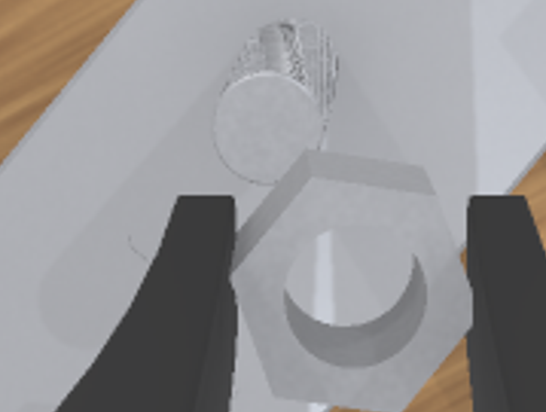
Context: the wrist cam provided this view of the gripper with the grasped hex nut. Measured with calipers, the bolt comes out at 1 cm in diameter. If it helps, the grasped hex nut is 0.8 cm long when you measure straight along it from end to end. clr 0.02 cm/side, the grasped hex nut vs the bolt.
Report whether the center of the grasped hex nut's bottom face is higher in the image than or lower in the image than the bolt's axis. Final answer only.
Lower

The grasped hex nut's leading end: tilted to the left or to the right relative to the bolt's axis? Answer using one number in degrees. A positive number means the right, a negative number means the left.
-7

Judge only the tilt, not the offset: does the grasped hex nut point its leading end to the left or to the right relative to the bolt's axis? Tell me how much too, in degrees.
7° left

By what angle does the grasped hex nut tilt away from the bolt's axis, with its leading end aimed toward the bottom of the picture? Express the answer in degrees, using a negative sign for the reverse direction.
-1

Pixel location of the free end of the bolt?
(267, 129)

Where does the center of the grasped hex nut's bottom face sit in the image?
(346, 259)

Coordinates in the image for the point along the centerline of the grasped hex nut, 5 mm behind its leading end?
(351, 280)

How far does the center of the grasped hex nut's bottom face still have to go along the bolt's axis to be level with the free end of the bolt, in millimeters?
Hard to tell when looking along the axis: about 9 to 24 mm. A side view would help.

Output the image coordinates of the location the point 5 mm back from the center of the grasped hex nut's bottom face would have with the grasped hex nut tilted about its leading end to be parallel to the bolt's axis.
(344, 279)

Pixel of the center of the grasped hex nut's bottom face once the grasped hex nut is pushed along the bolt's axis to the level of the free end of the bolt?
(352, 214)
